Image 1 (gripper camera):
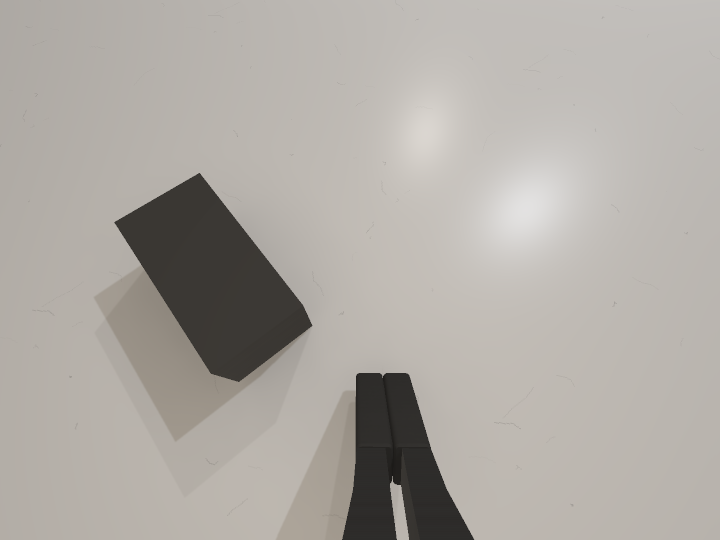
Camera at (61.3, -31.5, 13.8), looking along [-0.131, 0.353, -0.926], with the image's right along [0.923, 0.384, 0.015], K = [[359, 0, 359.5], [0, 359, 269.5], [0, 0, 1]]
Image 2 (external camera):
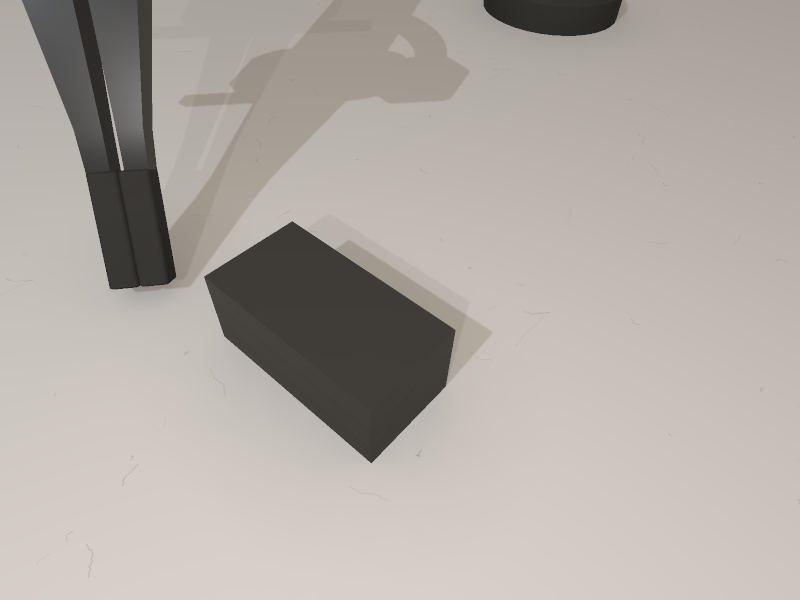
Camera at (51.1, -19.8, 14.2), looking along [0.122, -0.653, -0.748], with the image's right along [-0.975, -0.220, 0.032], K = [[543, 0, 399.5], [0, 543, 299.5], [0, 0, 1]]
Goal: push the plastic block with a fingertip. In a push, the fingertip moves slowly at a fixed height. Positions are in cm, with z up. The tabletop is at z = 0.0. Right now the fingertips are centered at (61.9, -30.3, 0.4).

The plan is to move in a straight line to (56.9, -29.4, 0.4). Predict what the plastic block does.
It slides along with almost no turn.

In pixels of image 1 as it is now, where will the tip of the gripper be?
(269, 313)

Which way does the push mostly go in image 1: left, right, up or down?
left

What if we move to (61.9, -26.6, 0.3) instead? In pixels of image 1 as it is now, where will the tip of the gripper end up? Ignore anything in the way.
(415, 297)

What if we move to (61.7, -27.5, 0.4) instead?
(405, 314)

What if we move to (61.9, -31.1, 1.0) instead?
(374, 410)
